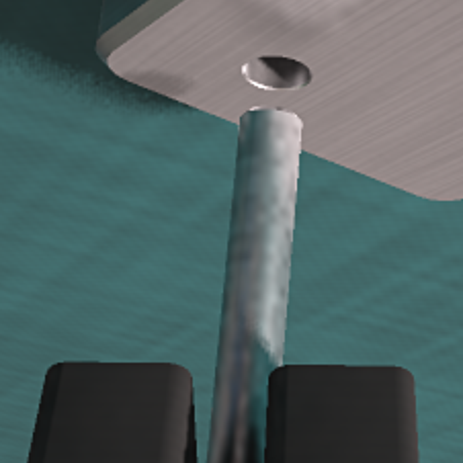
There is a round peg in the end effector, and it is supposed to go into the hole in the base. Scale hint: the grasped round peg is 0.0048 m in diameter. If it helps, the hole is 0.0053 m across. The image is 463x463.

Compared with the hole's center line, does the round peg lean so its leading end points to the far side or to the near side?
Near side
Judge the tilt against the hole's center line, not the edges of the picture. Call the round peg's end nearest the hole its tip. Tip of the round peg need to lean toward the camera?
No
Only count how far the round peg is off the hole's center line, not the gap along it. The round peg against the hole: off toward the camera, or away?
toward the camera
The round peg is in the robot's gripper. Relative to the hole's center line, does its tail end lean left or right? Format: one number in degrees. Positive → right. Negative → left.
0
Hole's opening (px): (277, 73)
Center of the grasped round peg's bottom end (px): (271, 114)
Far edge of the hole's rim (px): (275, 89)
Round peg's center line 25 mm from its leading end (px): (242, 443)
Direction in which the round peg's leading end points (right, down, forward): [0.07, -0.93, 0.36]
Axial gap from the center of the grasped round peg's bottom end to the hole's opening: 0.5 cm
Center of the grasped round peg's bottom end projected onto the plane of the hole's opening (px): (276, 61)
